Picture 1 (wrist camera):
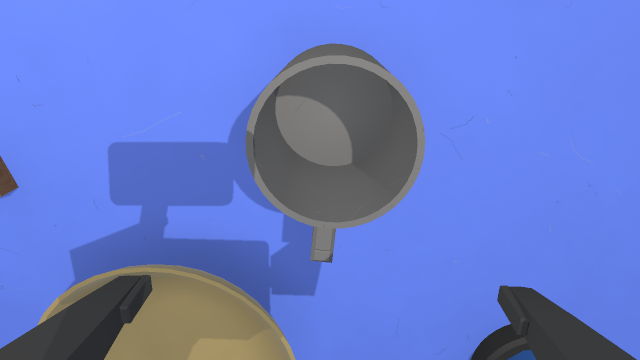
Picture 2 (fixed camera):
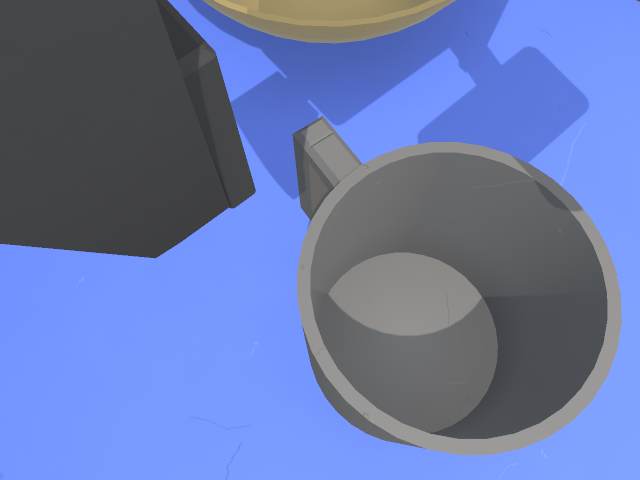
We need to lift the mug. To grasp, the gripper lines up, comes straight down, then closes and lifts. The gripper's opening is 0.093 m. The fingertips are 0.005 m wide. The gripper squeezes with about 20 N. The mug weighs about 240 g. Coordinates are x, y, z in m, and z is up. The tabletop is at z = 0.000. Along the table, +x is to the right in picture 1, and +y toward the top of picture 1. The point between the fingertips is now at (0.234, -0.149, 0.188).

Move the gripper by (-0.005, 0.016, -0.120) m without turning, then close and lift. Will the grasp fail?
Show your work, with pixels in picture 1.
Open fingertips: (228, 123) and (409, 127)
Their height above the table: 0.068 m
Way in: a finger hits the mug at (422, 135).
Answer: Yes.

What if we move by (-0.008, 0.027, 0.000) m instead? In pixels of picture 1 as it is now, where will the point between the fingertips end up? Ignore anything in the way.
(293, 192)

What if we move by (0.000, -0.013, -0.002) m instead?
(323, 319)
